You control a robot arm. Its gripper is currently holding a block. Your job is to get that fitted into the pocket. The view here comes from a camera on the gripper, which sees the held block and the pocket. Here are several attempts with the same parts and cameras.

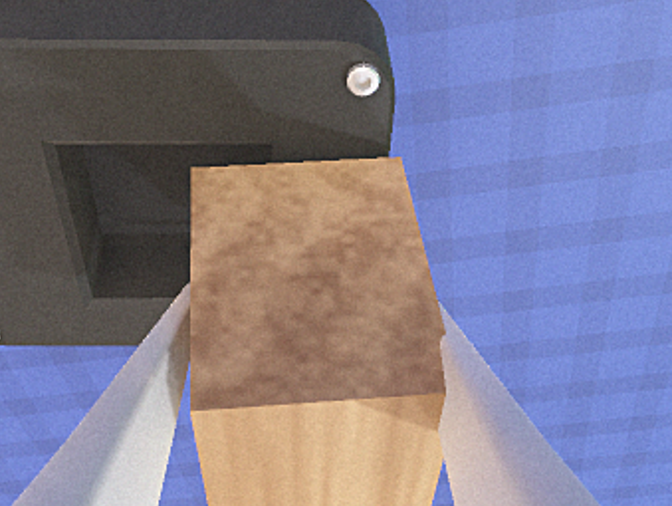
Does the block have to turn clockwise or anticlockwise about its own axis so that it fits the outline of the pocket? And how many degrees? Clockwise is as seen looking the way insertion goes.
Clockwise, 1°

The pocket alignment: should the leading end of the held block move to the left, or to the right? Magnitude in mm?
Left, 22 mm

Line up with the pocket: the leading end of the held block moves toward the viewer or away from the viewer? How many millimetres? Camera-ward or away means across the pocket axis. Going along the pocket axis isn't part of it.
Away, 3 mm
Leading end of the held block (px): [297, 238]
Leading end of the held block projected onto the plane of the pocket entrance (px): [297, 229]
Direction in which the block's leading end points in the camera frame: [-0.09, -0.76, 0.64]

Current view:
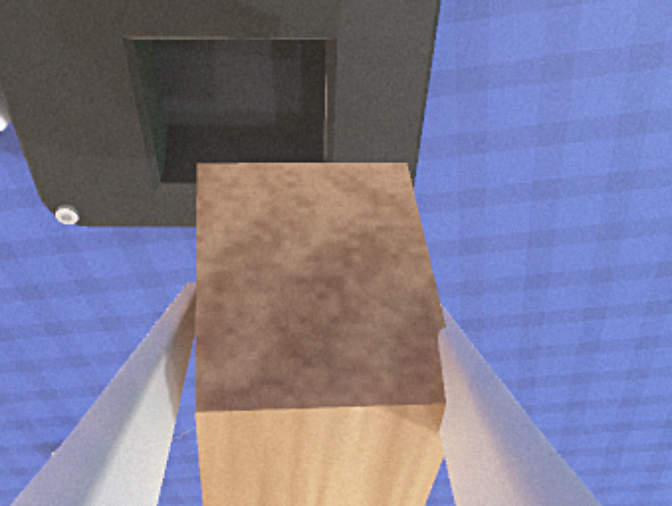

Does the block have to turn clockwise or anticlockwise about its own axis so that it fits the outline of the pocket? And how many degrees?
Anticlockwise, 4°

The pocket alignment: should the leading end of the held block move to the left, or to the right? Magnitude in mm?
Left, 12 mm
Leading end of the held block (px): [297, 237]
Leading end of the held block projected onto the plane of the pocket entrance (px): [299, 124]
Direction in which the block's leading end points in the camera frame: [-0.08, -0.78, 0.63]

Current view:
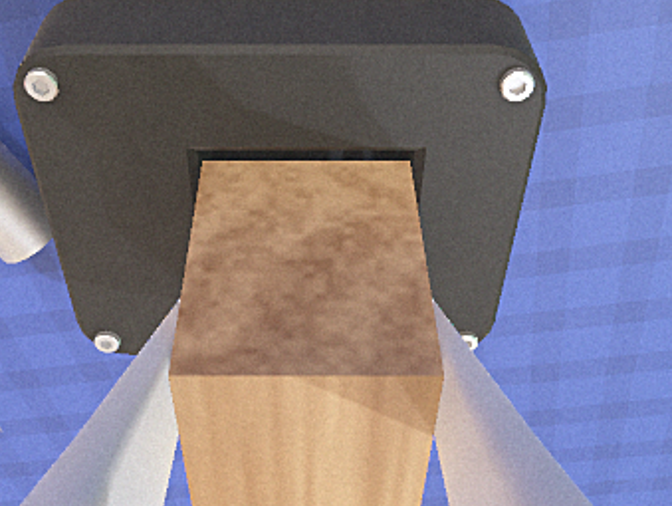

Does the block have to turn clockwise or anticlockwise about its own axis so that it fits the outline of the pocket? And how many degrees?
0°

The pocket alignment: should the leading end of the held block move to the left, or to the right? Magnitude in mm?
0 mm

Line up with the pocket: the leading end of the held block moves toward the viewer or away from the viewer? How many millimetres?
0 mm
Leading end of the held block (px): [306, 241]
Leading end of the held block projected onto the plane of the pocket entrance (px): [306, 240]
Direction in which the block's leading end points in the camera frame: [0.00, -0.70, 0.71]

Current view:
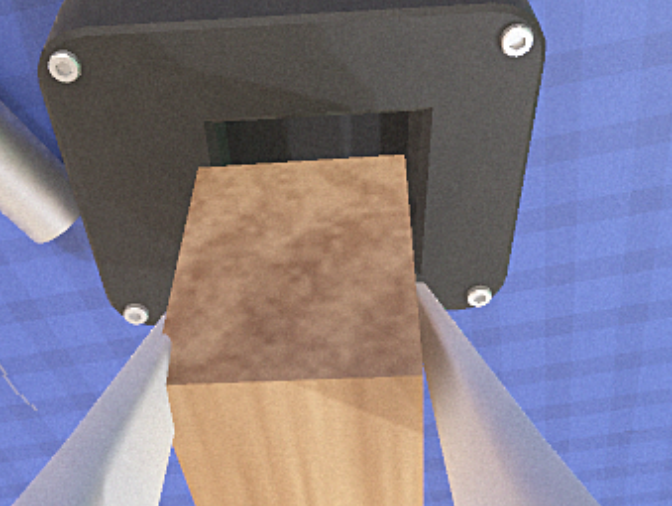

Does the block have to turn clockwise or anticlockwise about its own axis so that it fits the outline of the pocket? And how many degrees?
Clockwise, 3°

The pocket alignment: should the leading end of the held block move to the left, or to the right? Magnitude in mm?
Right, 2 mm

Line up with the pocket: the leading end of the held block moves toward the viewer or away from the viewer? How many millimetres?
0 mm
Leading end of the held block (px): [310, 240]
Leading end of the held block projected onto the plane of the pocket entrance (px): [308, 206]
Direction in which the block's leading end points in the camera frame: [0.04, -0.71, 0.70]

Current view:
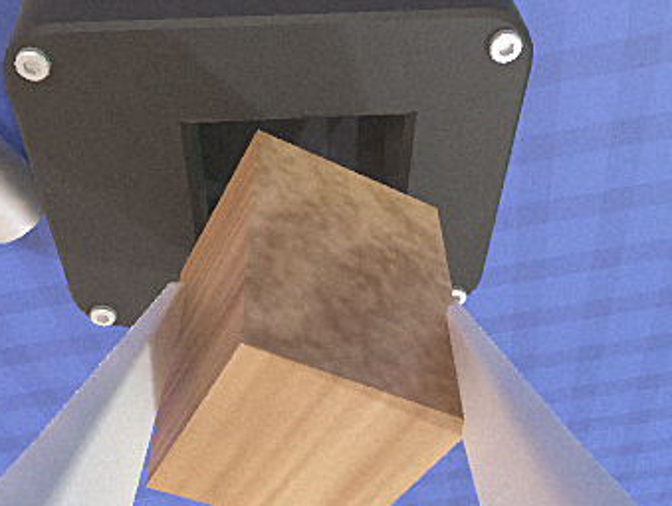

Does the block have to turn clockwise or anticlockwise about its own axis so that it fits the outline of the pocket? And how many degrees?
Anticlockwise, 27°

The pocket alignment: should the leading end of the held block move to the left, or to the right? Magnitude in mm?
0 mm

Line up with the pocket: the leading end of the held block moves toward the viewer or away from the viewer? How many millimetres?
Toward, 3 mm
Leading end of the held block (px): [304, 241]
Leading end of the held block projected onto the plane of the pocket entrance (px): [301, 217]
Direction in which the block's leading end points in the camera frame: [0.00, -0.70, 0.71]

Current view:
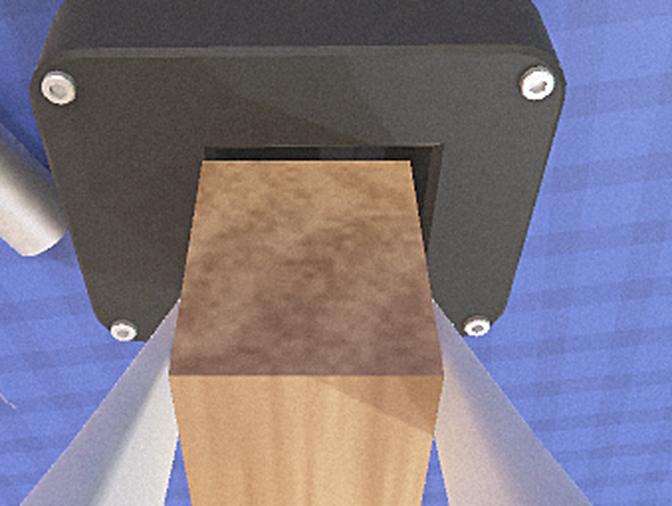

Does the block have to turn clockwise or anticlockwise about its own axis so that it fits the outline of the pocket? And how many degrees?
0°

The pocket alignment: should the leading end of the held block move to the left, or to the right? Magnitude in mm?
Right, 3 mm

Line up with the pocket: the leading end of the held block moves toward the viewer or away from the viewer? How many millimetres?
0 mm
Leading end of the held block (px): [306, 241]
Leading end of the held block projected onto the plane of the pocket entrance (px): [306, 234]
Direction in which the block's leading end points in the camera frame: [0.00, -0.70, 0.71]

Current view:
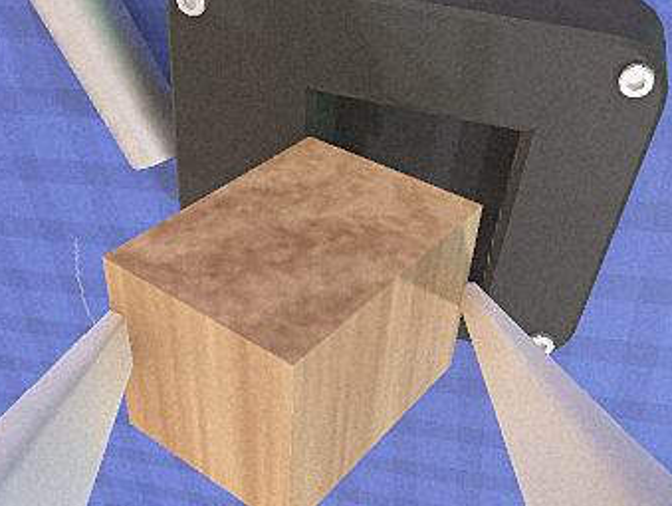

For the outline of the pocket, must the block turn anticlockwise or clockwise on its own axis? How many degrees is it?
Clockwise, 3°

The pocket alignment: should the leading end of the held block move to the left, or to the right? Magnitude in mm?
0 mm

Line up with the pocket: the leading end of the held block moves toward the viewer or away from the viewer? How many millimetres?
Toward, 4 mm
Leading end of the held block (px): [381, 253]
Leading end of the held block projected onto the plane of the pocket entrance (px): [395, 217]
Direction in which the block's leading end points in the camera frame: [0.62, -0.49, 0.61]

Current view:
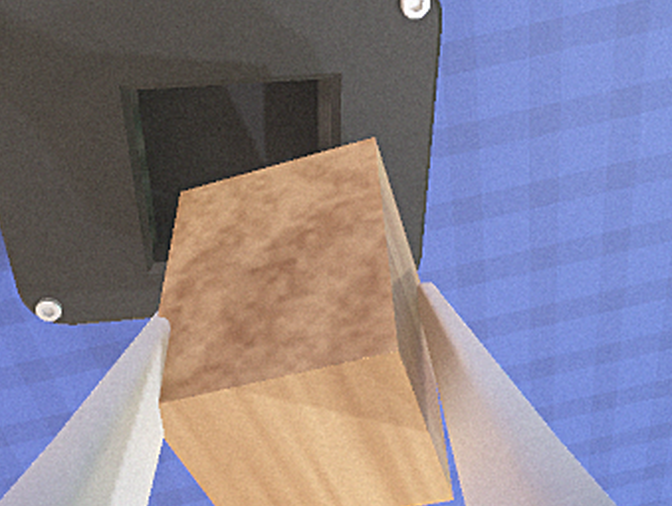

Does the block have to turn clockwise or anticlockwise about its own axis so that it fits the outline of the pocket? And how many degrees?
Clockwise, 18°

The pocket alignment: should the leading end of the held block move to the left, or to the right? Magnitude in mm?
Left, 10 mm

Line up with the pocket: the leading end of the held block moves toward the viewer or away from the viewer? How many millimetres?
Toward, 7 mm
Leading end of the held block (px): [307, 241]
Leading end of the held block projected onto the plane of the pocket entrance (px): [296, 199]
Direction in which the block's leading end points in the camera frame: [0.00, -0.70, 0.71]
